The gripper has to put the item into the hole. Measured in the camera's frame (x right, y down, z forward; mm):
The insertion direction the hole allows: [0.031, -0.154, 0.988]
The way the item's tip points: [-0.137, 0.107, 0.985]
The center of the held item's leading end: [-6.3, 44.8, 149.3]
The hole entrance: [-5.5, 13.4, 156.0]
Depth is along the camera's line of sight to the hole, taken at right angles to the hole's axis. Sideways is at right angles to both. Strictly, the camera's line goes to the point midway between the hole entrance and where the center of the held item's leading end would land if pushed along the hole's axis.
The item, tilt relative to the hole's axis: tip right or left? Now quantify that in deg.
left, 6.5 degrees

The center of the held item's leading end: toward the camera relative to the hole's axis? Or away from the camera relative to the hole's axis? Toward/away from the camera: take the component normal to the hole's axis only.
away

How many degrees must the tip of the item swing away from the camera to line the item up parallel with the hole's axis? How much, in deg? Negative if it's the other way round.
-16.7
